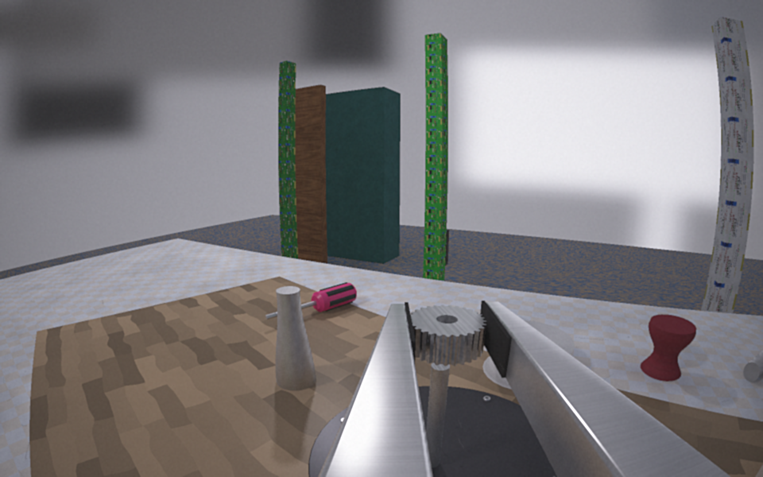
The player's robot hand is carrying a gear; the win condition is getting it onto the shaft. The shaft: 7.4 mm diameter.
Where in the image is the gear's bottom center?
(445, 346)
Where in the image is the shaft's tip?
(440, 365)
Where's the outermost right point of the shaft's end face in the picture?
(449, 366)
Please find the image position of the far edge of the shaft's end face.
(440, 361)
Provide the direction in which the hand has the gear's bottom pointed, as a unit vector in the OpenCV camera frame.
[-0.01, 0.98, 0.19]
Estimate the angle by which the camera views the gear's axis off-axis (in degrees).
63
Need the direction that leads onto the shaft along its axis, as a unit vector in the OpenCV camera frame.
[0.00, 0.98, 0.19]
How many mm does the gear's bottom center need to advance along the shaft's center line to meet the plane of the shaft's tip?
11.9 mm
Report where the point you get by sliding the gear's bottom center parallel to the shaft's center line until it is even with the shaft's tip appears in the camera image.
(442, 374)
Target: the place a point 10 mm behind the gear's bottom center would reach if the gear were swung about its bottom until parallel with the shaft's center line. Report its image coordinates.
(446, 321)
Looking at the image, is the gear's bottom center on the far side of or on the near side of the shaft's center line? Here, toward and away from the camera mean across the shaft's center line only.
Near side
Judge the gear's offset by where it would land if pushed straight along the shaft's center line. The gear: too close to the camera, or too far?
Too close
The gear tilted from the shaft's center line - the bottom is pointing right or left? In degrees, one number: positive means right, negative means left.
0
